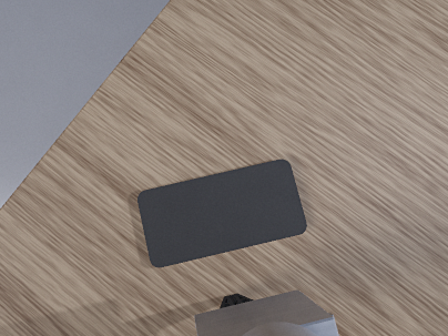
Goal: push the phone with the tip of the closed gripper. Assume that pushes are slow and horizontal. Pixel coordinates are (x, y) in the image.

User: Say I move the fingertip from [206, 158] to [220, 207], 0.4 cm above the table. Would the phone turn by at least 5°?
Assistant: No.
